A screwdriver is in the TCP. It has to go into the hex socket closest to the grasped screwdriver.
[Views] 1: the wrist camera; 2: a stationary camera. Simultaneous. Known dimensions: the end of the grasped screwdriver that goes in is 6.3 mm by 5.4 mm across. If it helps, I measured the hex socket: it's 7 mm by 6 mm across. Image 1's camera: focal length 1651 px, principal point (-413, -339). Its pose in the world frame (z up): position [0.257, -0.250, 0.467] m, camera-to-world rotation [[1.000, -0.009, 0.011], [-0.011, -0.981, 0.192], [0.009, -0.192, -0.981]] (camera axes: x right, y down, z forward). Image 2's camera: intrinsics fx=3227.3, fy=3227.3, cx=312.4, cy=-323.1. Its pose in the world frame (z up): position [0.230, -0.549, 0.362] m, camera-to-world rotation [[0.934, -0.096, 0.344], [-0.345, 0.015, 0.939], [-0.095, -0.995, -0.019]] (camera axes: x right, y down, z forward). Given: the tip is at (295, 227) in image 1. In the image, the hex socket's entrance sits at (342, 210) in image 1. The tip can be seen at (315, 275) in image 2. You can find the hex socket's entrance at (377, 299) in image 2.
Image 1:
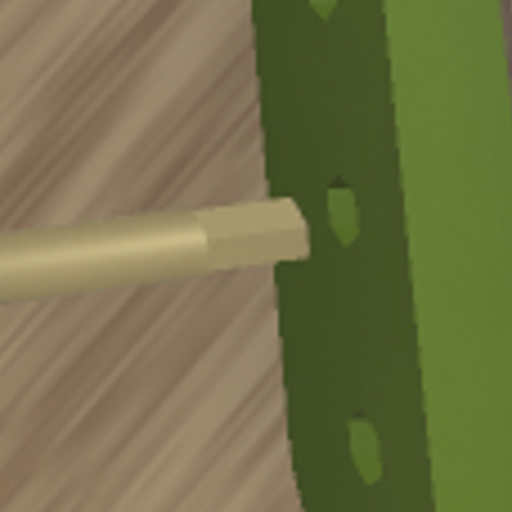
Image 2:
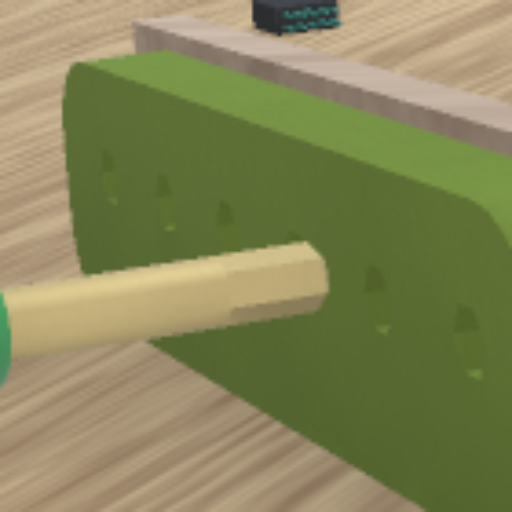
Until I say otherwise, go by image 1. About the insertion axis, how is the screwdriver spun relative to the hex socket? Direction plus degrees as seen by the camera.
CW 20°

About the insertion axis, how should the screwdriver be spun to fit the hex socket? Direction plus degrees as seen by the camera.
CCW 20°

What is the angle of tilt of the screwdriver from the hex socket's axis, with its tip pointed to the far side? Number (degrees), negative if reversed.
1

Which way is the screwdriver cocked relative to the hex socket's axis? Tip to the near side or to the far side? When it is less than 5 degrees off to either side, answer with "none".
none

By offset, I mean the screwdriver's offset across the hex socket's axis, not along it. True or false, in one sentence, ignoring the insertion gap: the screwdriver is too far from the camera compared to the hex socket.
False, it is not too far from the camera.

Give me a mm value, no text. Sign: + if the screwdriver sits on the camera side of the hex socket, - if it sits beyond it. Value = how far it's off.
3

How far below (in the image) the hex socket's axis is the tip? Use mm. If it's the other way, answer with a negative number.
1

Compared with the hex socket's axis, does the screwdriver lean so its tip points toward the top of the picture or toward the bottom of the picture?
Up

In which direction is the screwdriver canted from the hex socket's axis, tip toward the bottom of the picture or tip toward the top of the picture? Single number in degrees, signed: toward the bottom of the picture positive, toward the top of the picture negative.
-7
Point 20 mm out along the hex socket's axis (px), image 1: (138, 213)
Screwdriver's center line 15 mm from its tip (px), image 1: (143, 248)
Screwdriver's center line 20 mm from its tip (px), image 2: (113, 308)
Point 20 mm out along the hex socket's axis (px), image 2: (170, 335)
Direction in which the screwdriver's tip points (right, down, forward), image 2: [0.89, -0.06, 0.45]
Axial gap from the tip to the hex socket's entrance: 6 mm
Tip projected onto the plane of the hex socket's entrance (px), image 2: (378, 265)
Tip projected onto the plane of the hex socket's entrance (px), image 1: (359, 226)

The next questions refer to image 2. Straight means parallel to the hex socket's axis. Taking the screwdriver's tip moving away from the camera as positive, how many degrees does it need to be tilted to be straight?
-7°

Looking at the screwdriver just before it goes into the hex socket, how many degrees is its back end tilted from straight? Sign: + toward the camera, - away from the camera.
+7°
